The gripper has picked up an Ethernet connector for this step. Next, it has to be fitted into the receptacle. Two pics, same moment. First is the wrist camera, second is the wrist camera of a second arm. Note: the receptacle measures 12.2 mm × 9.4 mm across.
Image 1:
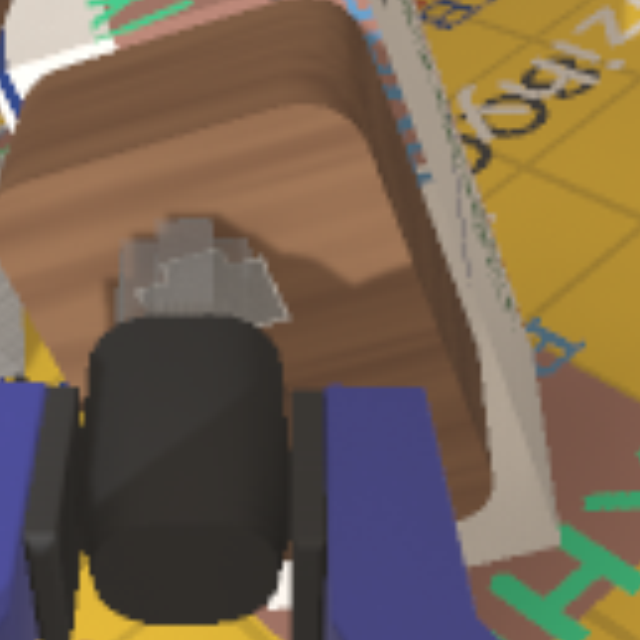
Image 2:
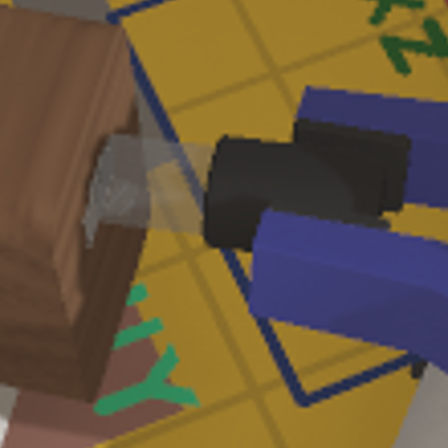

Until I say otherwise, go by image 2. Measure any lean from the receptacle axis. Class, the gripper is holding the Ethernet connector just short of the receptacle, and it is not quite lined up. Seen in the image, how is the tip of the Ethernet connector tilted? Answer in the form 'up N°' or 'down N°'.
down 3.7°
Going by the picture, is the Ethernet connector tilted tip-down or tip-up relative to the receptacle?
tip-down
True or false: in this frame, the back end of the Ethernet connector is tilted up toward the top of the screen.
True
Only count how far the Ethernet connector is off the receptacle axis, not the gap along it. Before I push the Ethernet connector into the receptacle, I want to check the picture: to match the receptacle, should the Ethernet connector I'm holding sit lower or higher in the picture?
lower
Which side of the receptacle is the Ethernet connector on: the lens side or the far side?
the lens side
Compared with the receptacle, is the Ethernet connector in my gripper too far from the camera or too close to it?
It's too close to the camera.
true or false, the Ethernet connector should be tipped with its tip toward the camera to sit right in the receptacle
false
